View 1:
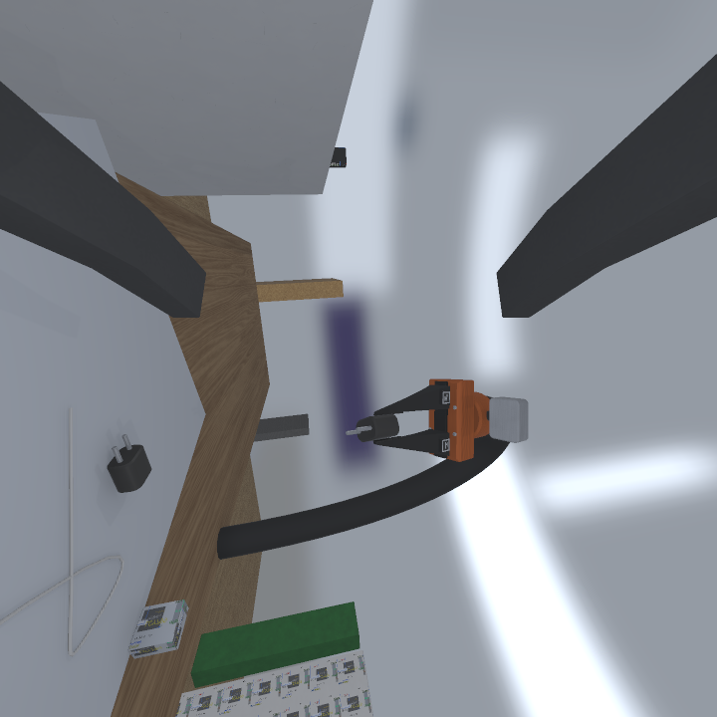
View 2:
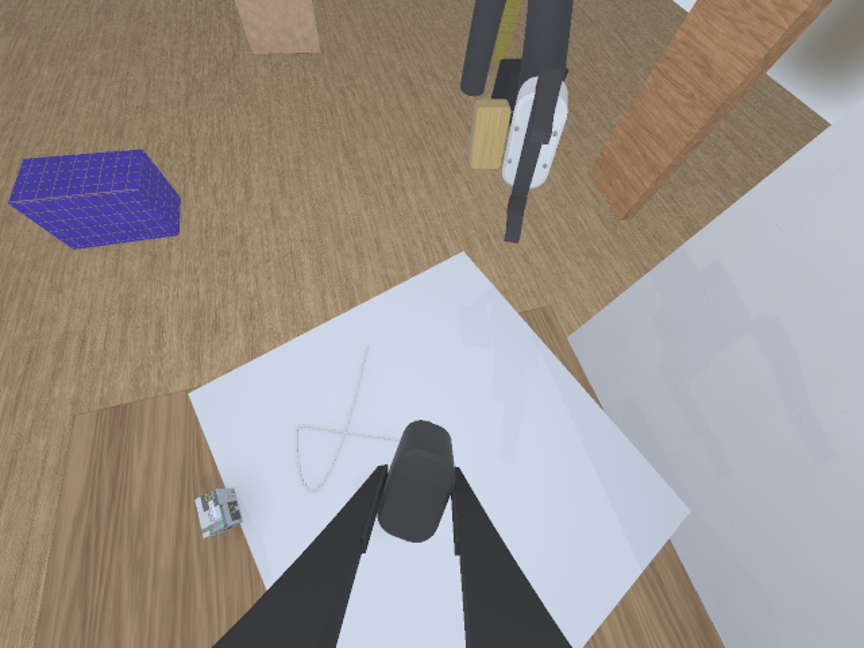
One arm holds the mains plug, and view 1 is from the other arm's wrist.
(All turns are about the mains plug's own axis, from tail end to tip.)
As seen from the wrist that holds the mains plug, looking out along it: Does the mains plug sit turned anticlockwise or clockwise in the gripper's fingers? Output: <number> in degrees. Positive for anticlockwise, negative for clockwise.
-20.2
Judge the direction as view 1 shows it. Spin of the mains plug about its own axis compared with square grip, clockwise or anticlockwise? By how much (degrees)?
Anticlockwise, 20.2 deg
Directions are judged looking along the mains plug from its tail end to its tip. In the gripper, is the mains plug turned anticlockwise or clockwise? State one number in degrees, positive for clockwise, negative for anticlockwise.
20.2
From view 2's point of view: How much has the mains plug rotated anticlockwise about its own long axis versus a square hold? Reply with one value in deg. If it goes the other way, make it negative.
-20.2
